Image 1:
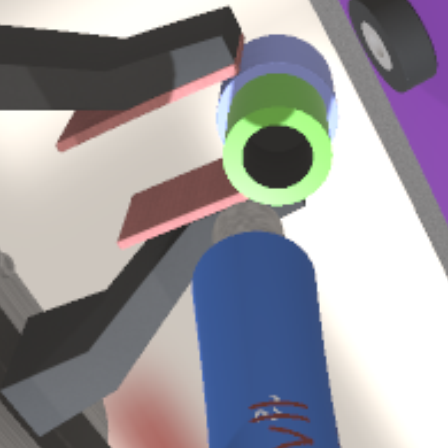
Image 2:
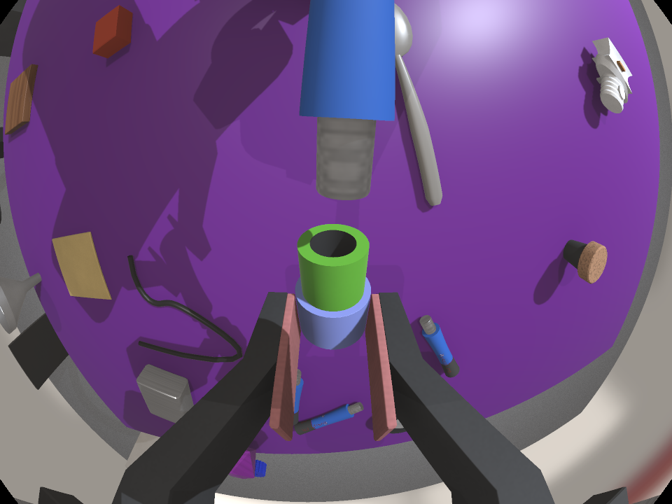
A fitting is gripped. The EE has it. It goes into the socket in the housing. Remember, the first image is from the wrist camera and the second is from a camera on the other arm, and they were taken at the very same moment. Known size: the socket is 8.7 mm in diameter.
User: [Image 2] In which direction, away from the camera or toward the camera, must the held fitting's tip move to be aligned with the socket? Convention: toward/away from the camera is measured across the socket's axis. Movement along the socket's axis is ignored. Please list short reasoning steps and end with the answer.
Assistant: Image 2: tip at (343, 190), socket at (333, 242)
Image 1: tip at (247, 230), socket at (277, 157)
Let g be the gap along the axis, d the offset away from image 2's camera, and s the offset to the right in image 2
s ≈ 1.4 mm
In image 2 it looks 7.5 mm out along the axis: 0.81 g + 0.58 d - 0.01 s = 7.5
In image 1 it looks -3.4 mm across the axis (right is positive): 0.93 d + 0.38 s = -3.4
Solving: g = 12.3 mm, d = -4.2 mm
Answer: Away
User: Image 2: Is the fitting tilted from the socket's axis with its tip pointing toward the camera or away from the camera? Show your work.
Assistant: If it were straight, the fitting would be seen about 66° from end-on
It's seen about 71° from end-on
Its tail end leans 71 - 66 = 5° away from the camera, so its tip points toward the camera
Answer: Toward
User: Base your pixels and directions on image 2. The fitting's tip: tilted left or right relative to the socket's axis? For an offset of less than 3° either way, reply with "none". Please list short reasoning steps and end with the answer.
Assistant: Tip at (343, 190)
20 mm back along its center line: (350, 49)
If it were straight, that would be at (346, 47)
The difference has a component of 4.6 px right
At about 8.13 px/mm, that's 4.6 / 8.13 = 0.6 mm
Its tail end leans asin(0.6 / 20) = 2° that way, so its tip points left
Answer: none
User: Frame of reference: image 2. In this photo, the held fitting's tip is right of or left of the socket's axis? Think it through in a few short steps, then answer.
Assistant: Tip at (343, 190), socket at (333, 242)
Gap along the axis ≈ 12.2 mm
Pushed straight in, it lands at (341, 257)
Its miss has a component of 8.2 px right
Scale that way ≈ 5.65 px/mm
Offset = 8.2 / 5.65 = 1.5 mm
Answer: Right
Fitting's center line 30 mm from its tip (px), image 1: (270, 419)
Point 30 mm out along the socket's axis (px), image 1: (279, 302)
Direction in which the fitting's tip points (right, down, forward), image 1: [-0.15, -0.61, 0.78]
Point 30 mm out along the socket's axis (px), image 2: (334, 65)
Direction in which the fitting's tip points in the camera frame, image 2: [-0.04, 0.84, 0.55]
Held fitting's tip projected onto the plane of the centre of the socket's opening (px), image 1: (250, 179)
